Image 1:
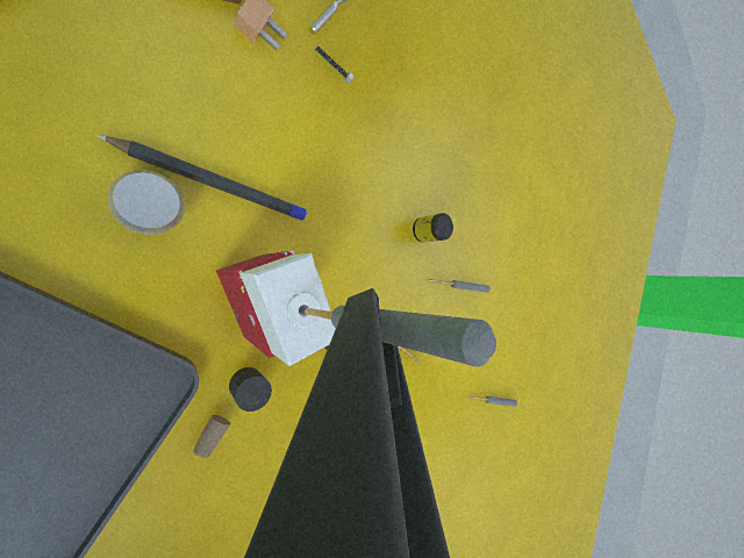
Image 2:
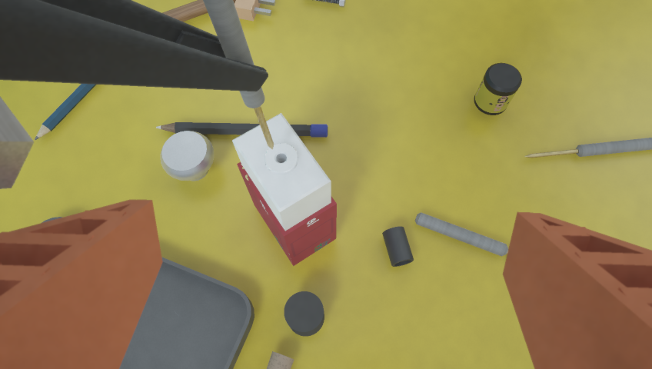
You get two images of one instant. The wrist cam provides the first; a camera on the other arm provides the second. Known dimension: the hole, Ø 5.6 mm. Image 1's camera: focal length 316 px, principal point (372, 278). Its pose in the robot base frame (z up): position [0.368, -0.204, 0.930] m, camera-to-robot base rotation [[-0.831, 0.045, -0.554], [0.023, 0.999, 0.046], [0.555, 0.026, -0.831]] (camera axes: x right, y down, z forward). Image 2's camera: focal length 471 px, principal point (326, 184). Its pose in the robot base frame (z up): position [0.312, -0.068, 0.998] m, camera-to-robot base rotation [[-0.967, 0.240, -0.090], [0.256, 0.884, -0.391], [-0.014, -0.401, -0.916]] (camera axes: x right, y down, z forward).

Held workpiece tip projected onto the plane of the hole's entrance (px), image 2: (274, 157)
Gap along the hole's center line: 9 mm
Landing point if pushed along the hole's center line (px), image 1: (298, 308)
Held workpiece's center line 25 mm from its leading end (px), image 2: (262, 121)
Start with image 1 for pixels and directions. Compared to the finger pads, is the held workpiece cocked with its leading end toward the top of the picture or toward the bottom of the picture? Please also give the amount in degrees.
5.4 deg down
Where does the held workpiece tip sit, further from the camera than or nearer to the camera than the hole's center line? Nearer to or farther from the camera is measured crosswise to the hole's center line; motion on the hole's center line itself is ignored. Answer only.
Nearer
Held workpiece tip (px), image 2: (272, 149)
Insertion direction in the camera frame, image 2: [0.01, 0.40, 0.92]
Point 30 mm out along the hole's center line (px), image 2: (274, 127)
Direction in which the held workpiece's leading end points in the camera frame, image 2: [0.08, 0.43, 0.90]
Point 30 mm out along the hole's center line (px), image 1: (331, 318)
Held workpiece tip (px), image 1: (304, 310)
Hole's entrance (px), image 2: (281, 157)
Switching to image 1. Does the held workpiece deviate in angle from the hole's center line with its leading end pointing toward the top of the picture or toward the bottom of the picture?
Down
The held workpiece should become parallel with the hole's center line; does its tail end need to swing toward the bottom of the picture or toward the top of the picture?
Down
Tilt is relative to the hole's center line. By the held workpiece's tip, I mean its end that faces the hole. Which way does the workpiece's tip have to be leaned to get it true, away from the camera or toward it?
Toward
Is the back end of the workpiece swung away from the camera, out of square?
No
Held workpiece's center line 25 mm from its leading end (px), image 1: (324, 314)
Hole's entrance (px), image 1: (304, 310)
